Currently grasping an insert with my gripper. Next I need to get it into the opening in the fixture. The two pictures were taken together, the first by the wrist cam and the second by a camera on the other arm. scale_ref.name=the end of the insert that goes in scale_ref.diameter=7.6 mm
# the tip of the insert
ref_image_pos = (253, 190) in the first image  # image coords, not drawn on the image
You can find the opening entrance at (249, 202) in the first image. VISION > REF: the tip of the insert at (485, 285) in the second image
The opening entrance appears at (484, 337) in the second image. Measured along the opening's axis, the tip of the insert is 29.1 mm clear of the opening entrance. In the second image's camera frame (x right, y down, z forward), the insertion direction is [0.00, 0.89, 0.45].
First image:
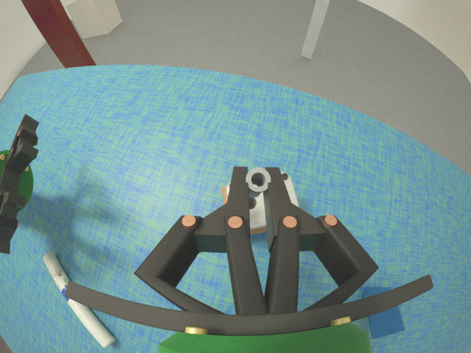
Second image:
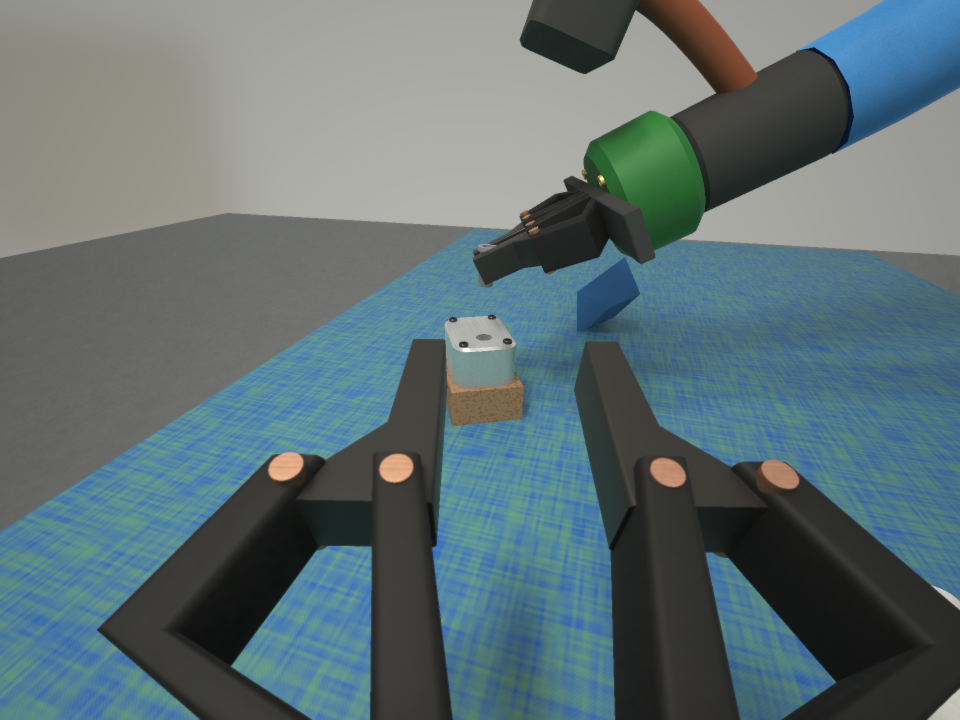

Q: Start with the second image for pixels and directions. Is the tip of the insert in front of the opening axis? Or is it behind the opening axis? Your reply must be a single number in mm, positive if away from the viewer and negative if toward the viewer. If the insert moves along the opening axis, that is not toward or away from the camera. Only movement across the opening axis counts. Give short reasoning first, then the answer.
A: The second image: bottom at (485, 285), opening at (484, 337)
The first image: bottom at (253, 190), opening at (249, 202)
Let g be the gap along the axis, d the offset away from the second image's camera, and s the offset to the right in the second image
s ≈ 0.0 mm
In the second image it looks 26.7 mm out along the axis: 0.92 g + 0.4 d = 26.7
In the first image it looks -0.1 mm across the axis (right is positive): 0.96 d + 0.3 s = -0.1
Solving: g = 29.1 mm, d = -0.1 mm
Answer: -0.1
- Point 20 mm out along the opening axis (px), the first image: (252, 194)
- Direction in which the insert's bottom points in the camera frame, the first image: [-0.01, 0.29, 0.96]
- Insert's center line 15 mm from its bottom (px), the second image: (487, 255)
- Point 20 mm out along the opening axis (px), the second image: (484, 302)
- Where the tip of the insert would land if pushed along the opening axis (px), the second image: (484, 337)
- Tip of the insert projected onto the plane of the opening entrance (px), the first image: (249, 202)
